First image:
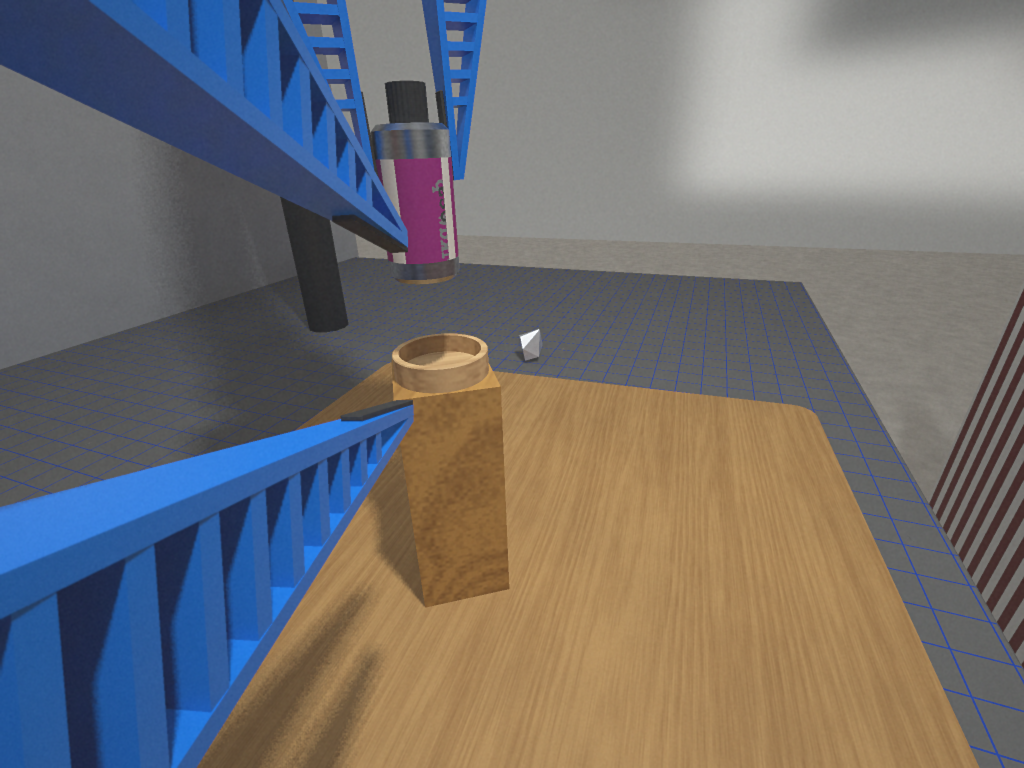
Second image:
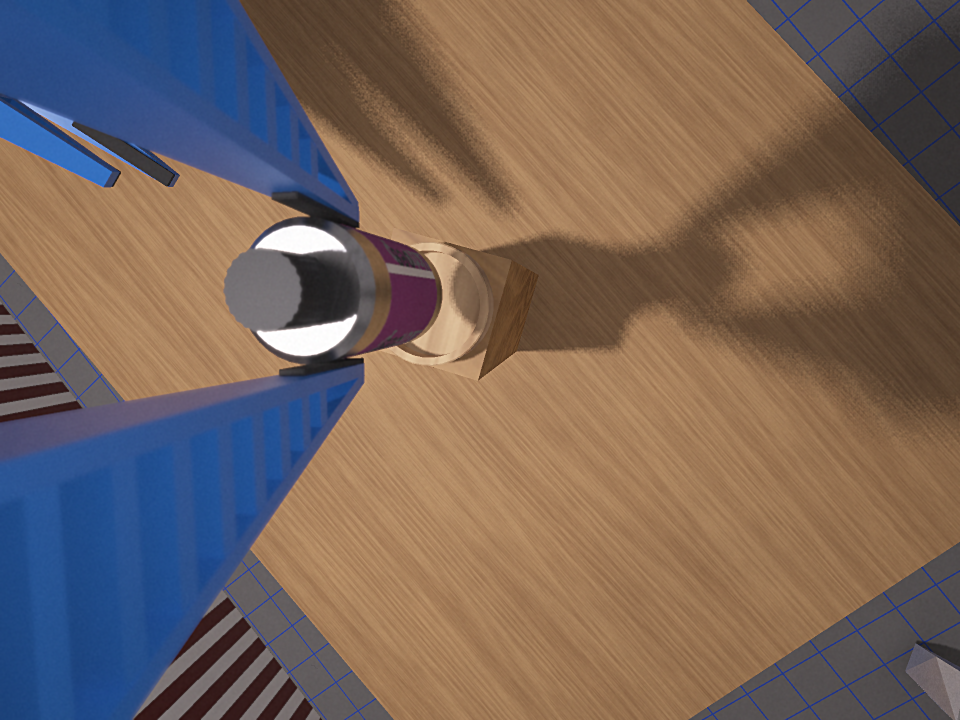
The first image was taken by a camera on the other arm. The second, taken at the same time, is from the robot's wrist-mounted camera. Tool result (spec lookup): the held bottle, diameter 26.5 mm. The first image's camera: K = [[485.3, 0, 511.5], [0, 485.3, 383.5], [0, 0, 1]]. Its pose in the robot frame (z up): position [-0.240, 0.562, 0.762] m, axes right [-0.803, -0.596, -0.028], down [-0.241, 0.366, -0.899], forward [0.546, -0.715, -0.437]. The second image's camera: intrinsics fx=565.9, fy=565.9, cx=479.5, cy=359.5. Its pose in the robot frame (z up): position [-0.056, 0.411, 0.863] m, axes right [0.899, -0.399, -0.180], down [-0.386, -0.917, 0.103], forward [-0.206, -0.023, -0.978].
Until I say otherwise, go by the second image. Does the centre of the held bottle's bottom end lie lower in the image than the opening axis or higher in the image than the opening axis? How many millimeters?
Higher, 2.9 mm
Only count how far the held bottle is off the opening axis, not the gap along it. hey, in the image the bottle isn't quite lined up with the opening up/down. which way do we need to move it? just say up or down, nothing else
down
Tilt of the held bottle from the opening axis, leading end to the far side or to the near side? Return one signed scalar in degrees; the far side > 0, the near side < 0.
0
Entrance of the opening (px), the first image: (440, 349)
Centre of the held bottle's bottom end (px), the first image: (425, 276)
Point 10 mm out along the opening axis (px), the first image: (437, 326)
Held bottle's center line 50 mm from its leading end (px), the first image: (410, 131)
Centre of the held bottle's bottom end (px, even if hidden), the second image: (396, 294)
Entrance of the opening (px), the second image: (427, 304)
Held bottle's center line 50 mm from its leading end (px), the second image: (305, 291)
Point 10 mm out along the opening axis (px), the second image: (418, 304)
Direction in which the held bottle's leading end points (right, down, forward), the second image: [0.18, -0.10, 0.98]
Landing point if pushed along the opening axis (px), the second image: (427, 295)
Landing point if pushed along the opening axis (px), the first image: (433, 350)
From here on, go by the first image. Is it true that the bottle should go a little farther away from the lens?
Yes
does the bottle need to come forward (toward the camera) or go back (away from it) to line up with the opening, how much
back, 0.9 mm
